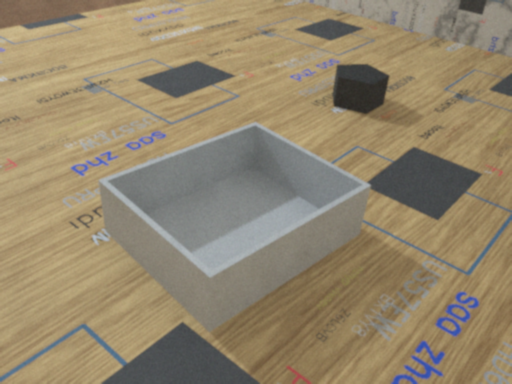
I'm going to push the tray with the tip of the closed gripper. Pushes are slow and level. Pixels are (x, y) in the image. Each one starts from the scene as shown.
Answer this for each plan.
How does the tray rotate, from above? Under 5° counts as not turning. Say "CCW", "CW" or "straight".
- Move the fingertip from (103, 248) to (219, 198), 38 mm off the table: straight
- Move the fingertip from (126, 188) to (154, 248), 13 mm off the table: CCW
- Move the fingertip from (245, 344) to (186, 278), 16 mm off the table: CW
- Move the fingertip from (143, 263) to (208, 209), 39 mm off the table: straight
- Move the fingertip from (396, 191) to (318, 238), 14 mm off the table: CW
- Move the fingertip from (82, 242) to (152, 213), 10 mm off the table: CW
